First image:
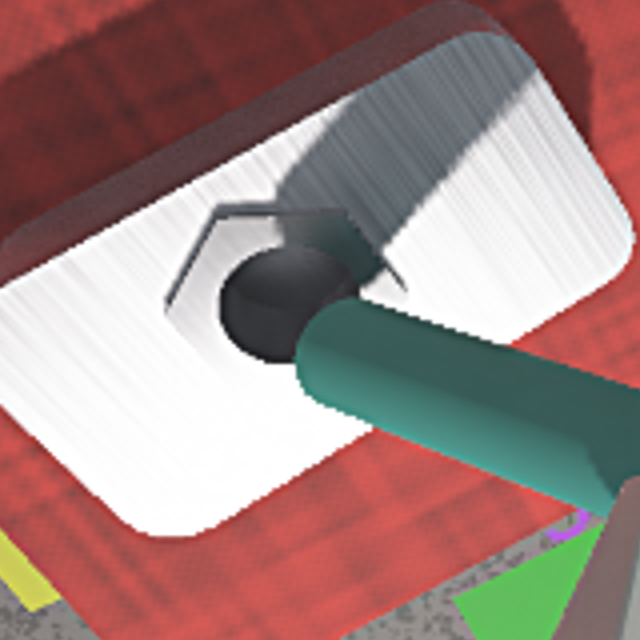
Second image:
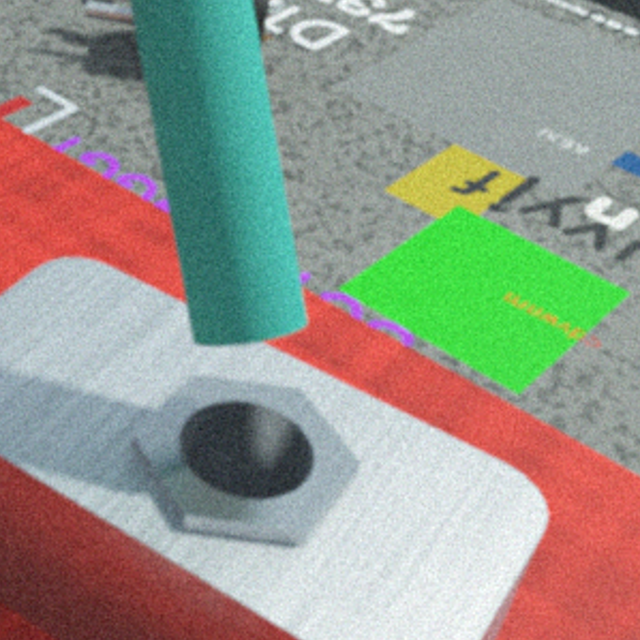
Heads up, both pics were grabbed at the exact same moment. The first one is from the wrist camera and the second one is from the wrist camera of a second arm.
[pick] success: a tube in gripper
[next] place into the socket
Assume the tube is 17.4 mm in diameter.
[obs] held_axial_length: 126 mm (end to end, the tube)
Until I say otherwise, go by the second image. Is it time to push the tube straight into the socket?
No. Swing the tube's back end 21° right and 26° towards the camera, pivoting on its leading end. Shift the tube 0.003 m right and 0.006 m towards the camera. Then guide it straight in.
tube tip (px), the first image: [346, 353]
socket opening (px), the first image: [291, 307]
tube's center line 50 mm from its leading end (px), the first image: [590, 441]
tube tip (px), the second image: [249, 331]
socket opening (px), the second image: [246, 448]
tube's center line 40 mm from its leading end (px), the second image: [202, 67]
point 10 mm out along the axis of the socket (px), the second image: [256, 401]
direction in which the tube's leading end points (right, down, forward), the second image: [0.19, 0.97, 0.13]
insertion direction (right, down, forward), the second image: [-0.05, 0.79, 0.61]
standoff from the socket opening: 0.018 m
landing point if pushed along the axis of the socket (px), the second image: [232, 416]
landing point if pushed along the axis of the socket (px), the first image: [339, 311]
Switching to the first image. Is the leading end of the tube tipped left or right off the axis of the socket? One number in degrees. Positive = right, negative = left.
-33
